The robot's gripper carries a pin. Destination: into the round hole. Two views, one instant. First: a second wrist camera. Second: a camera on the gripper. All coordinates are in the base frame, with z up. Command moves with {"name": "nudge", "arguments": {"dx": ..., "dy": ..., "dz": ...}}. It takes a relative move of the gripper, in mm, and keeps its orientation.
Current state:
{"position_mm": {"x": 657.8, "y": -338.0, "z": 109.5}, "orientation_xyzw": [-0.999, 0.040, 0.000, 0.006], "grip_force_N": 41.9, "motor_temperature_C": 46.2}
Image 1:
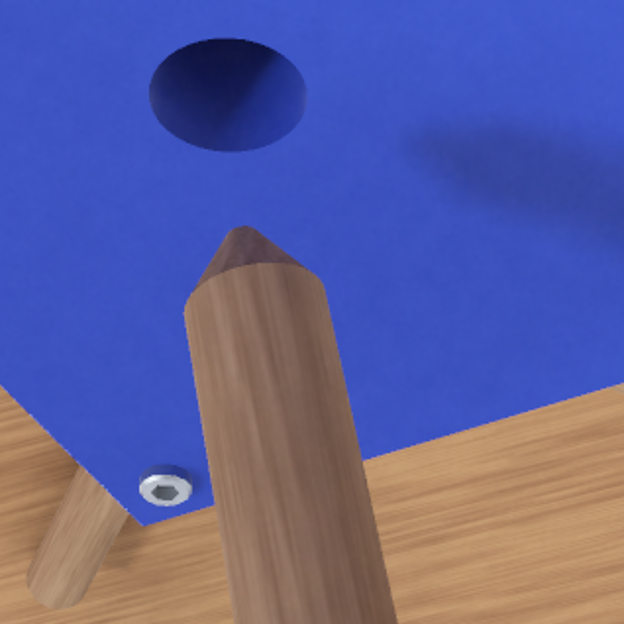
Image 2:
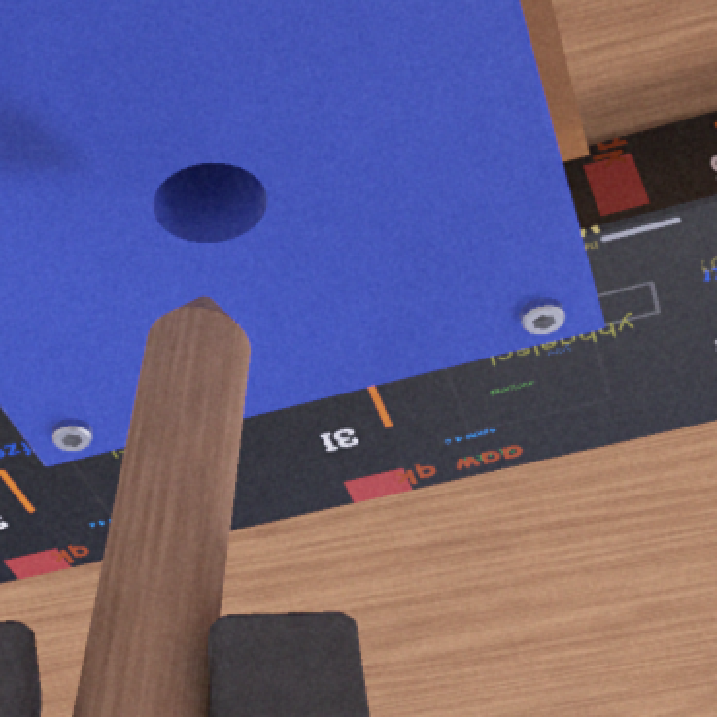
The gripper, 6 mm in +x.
{"name": "nudge", "arguments": {"dx": 6.0, "dy": 0.0, "dz": 0.0}}
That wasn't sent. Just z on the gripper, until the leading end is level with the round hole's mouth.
{"name": "nudge", "arguments": {"dx": 0.0, "dy": 0.0, "dz": -12.0}}
